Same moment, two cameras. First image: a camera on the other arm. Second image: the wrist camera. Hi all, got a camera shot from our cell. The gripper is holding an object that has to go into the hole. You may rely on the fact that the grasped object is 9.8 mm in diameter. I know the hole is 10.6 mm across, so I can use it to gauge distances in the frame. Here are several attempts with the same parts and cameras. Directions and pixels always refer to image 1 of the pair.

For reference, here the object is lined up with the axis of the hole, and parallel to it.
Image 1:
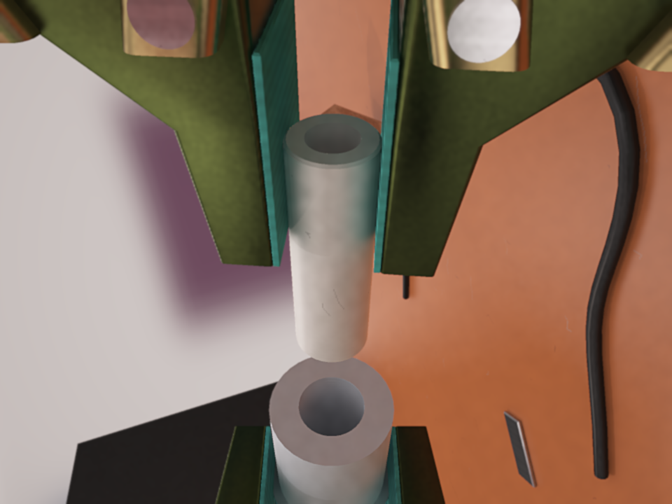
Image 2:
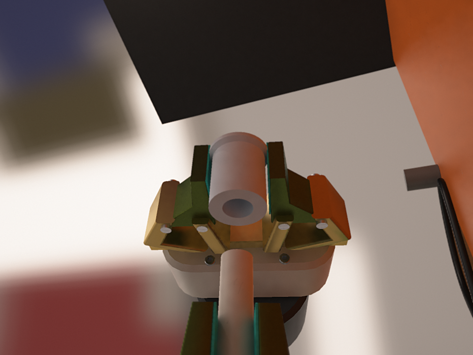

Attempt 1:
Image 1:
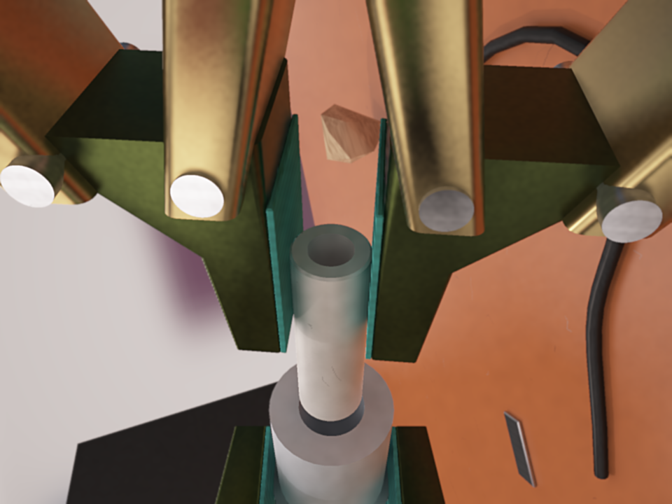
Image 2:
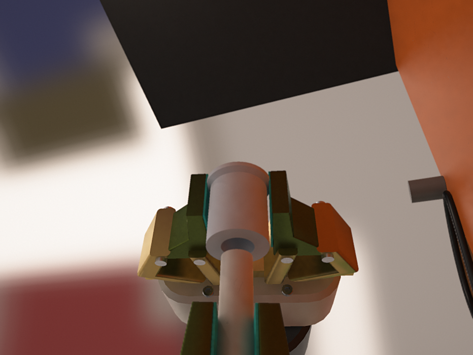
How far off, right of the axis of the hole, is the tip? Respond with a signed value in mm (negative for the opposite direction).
-0.2
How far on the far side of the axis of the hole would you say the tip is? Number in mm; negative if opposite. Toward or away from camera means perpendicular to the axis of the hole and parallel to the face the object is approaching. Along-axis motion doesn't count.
0.1
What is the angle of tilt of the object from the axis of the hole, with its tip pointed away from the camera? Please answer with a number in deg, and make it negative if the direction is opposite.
0
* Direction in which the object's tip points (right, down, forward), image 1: [-0.01, 0.72, 0.69]

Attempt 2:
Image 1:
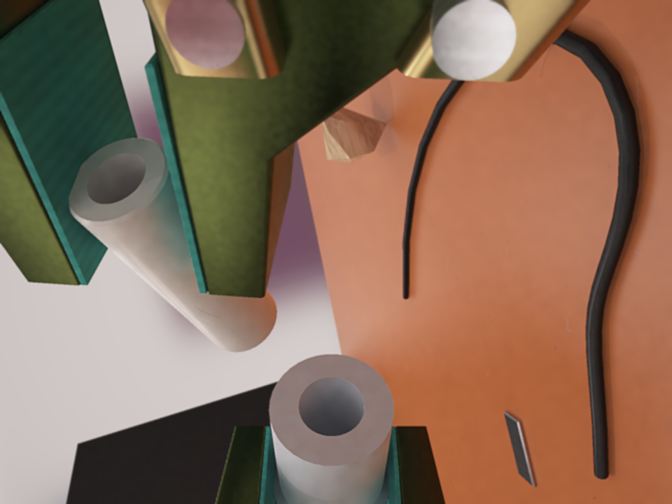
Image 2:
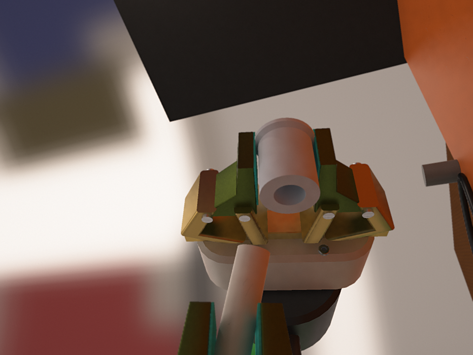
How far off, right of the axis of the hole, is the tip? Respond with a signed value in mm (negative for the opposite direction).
-11.9
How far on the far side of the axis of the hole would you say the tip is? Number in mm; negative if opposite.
2.3
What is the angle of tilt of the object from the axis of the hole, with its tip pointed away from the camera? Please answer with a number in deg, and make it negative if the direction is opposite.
13
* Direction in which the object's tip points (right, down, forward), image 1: [0.22, 0.50, 0.84]

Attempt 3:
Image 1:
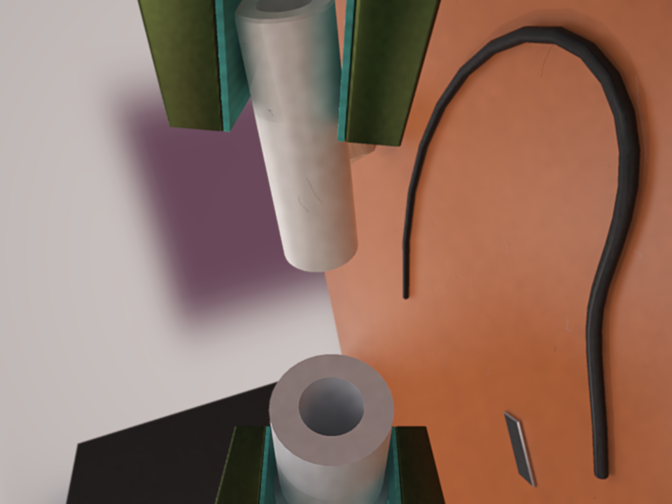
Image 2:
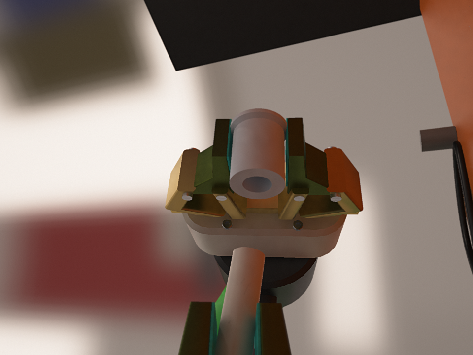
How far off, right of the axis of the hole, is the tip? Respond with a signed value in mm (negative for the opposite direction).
-1.4
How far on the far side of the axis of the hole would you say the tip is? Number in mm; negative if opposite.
6.1
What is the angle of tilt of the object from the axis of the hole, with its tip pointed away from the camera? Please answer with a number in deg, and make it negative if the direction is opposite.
-3
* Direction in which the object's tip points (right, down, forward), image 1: [0.10, 0.75, 0.66]

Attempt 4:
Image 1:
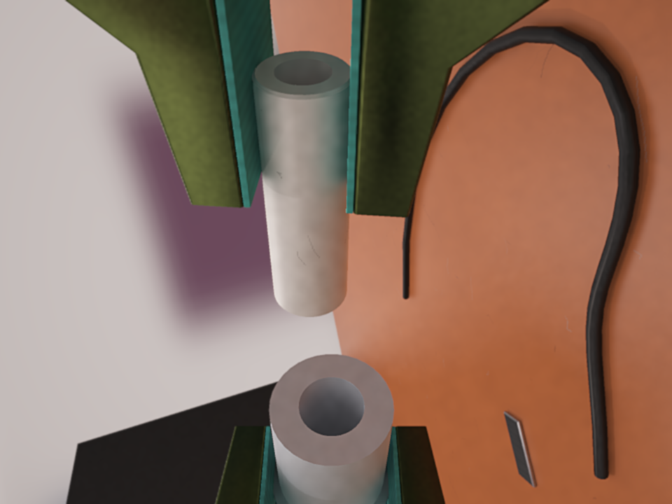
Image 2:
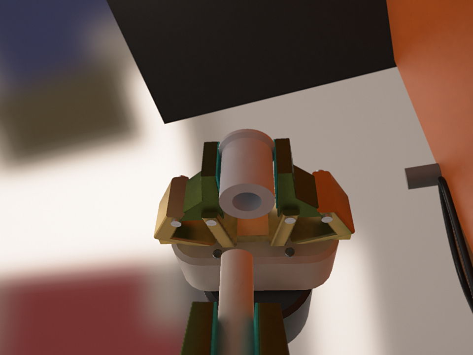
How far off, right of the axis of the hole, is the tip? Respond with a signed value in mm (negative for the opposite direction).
-2.8
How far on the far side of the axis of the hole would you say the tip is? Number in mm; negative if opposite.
3.3
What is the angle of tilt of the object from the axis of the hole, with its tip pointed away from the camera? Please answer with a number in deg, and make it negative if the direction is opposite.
0
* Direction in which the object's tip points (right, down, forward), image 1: [-0.01, 0.72, 0.69]

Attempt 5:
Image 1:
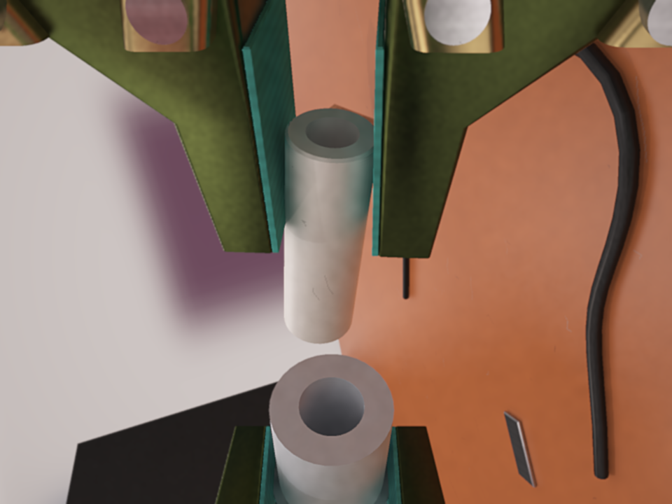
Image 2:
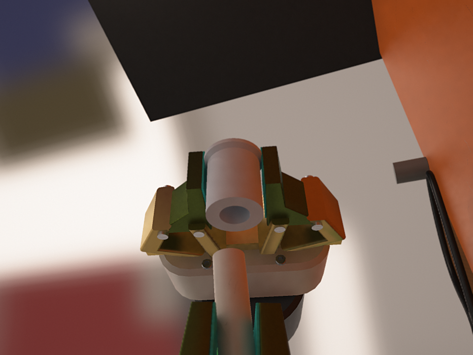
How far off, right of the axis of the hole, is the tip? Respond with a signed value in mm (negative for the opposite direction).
-1.9
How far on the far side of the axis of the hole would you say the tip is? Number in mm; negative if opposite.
3.9
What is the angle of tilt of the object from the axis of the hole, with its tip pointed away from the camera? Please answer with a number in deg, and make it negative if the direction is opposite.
2
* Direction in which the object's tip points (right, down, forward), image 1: [-0.07, 0.70, 0.71]
